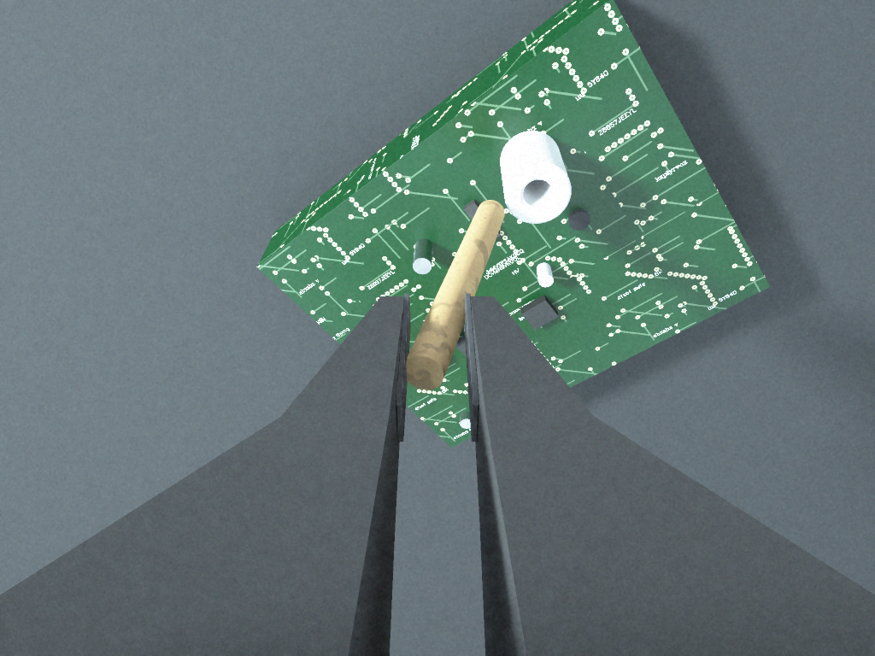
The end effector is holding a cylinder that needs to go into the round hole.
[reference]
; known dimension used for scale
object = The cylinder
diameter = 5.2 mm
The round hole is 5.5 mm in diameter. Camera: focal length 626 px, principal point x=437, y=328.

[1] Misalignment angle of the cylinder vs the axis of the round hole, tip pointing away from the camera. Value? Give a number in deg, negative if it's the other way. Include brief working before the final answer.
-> Tip at x=491, y=213
50 mm back along its center line: x=424, y=369
If it were straight, that would be at x=506, y=393
The difference has a component of 29.3 px nearer to the camera
At about 6.13 px/mm, that's 29.3 / 6.13 = 4.8 mm
Its back end leans asin(4.8 / 50) = 6° that way, so its tip points further from the camera
Answer: 6

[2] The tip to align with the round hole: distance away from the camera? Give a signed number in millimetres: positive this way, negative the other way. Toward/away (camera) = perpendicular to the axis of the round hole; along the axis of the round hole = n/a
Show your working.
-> Tip at x=491, y=213, round hole at x=538, y=194
Gap along the axis ≈ 1.6 mm
Pushed straight in, it lands at x=490, y=209
Its miss has a component of 5.6 px further from the camera
Scale that way ≈ 4.84 px/mm
Offset = 5.6 / 4.84 = 1.2 mm
Answer: -1.2
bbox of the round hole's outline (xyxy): [523, 180, 552, 208]
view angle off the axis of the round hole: 26 deg
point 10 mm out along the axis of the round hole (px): x=543, y=219
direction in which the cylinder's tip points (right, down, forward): [0.23, -0.54, 0.81]
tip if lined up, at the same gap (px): x=538, y=198
